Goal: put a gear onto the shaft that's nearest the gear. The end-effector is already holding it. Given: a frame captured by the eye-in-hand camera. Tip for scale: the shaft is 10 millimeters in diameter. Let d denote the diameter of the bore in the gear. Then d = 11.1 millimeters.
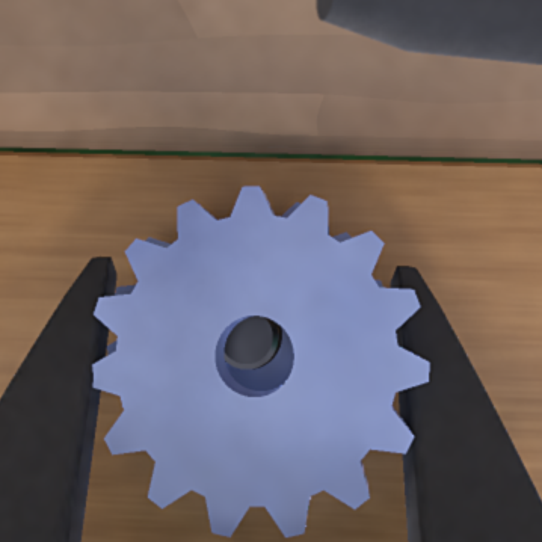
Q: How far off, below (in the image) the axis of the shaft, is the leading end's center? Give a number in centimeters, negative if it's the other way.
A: 0.2
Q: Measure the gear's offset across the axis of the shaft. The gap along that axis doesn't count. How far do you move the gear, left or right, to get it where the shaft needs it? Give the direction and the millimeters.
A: 2 mm left
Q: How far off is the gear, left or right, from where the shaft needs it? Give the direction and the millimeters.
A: 2 mm right
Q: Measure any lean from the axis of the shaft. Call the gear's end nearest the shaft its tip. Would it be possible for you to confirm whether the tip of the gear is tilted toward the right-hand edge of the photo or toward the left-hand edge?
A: It is tilted toward the right-hand edge.
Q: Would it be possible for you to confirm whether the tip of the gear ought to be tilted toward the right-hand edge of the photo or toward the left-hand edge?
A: It ought to be tilted toward the left-hand edge.
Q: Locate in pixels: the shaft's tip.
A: [246, 337]
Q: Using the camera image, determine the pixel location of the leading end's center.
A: [260, 352]
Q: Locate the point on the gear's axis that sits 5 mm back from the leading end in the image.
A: [256, 354]
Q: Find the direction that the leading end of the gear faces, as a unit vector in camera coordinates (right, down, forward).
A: [0.10, 0.17, 0.98]
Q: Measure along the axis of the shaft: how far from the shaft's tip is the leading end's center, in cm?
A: Hard to tell when looking along the axis: probably 0 to 1 cm. A side view would help.
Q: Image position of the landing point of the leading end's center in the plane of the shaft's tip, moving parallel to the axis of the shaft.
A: [262, 351]
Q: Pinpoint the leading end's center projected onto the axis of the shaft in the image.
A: [244, 338]
